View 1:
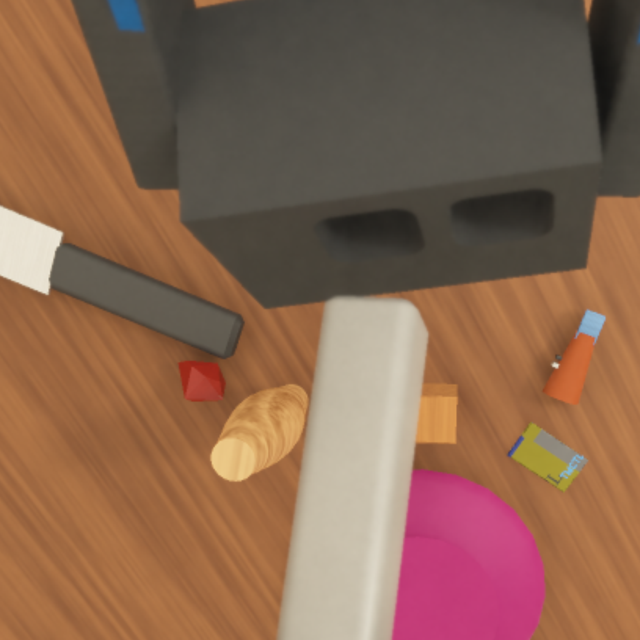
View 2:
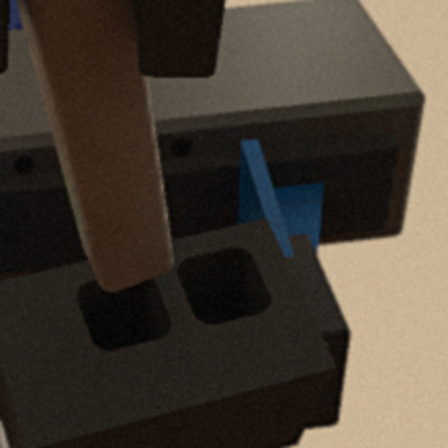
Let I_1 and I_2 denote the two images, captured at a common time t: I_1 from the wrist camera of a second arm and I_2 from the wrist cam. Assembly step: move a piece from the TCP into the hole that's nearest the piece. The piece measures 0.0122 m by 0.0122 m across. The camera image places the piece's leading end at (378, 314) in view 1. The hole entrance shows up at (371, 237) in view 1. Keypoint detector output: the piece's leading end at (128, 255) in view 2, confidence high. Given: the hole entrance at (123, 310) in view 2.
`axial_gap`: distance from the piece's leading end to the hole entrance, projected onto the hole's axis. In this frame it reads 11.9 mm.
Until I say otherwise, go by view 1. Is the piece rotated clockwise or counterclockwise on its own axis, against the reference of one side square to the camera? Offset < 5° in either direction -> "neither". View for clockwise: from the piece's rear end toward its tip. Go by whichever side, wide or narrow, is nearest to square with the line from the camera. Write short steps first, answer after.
Across its tip, its midline runs from (340, 312) to (417, 315)
Square to the camera, that would run from (339, 308) to (418, 320)
So it's rolled about 16° counterclockwise
Answer: Counterclockwise
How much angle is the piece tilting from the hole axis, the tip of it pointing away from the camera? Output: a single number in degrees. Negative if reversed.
1
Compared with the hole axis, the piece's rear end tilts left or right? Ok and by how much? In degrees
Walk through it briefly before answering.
Tip at (378, 314)
30 mm back along its center line: (349, 539)
If it were straight, that would be at (393, 541)
The difference has a component of 44.5 px left
At about 7.95 px/mm, that's 44.5 / 7.95 = 5.6 mm
Its rear end leans asin(5.6 / 30) = 11° that way, so its tip points right
Answer: Left, 11°
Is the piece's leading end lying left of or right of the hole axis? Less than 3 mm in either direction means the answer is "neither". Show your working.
Tip at (378, 314), hole at (371, 237)
Gap along the axis ≈ 11.9 mm
Pushed straight in, it lands at (373, 229)
Its miss has a component of 2.4 px right
Scale that way ≈ 7.41 px/mm
Offset = 2.4 / 7.41 = 0.3 mm
Answer: neither
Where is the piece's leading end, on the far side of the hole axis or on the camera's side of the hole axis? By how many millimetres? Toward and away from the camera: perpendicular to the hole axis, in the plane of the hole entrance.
Camera's side, 2.3 mm
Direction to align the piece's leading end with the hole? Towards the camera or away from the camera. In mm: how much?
Away, 2.3 mm
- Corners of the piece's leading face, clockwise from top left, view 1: (329, 295), (410, 298), (424, 331), (350, 327)
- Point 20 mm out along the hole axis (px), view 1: (380, 379)
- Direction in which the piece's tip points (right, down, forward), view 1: [0.12, -0.98, 0.16]
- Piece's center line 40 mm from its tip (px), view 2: (87, 57)
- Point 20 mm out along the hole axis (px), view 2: (131, 234)
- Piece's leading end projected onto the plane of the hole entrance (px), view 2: (123, 298)
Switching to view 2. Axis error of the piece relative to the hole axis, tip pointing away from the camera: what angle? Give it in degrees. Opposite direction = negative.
1
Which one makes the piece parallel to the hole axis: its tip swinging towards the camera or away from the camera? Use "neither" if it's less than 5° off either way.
neither
